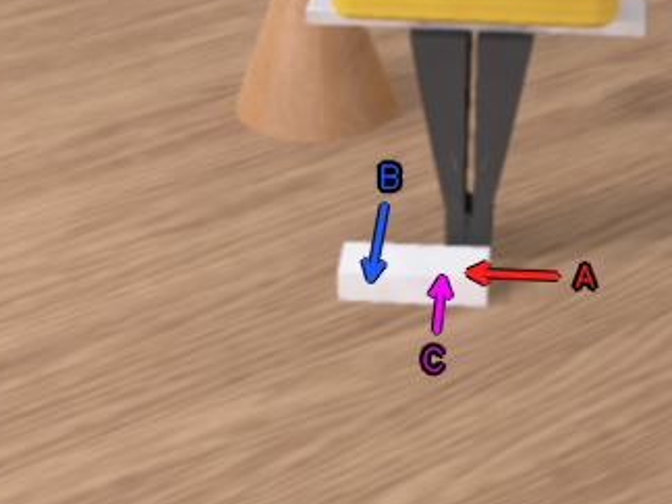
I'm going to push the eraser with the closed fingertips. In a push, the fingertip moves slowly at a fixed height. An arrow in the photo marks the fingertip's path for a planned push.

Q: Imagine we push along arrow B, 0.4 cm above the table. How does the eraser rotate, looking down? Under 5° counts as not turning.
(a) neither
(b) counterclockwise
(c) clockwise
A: b
